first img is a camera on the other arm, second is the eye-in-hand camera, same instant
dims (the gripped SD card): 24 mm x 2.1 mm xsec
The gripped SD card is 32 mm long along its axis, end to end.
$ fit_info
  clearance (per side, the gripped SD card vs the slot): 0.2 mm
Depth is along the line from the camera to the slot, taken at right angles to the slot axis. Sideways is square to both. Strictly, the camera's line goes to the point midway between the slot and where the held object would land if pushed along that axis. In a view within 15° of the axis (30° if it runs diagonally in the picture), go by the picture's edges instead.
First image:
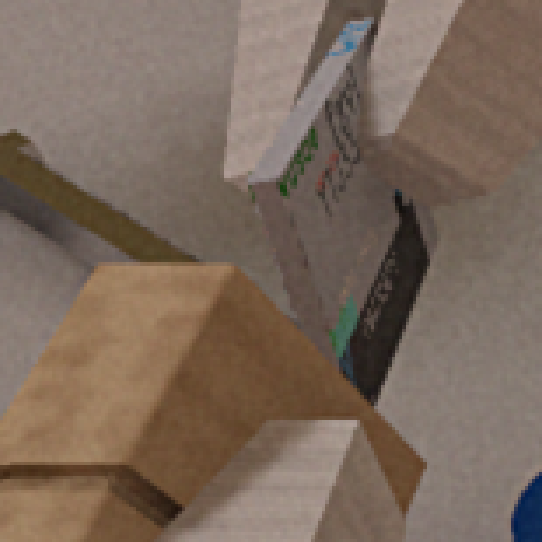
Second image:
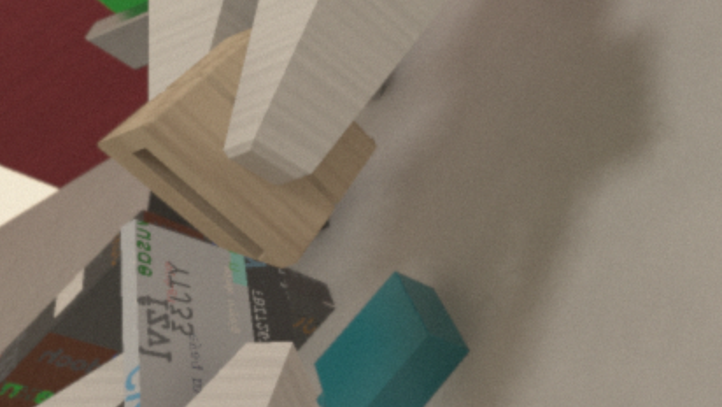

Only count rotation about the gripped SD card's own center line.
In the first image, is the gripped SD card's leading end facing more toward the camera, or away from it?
Toward
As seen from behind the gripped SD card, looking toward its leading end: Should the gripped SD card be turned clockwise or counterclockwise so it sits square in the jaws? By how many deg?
Clockwise, 21°
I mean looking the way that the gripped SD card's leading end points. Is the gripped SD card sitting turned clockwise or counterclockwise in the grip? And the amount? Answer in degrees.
Counterclockwise, 21°
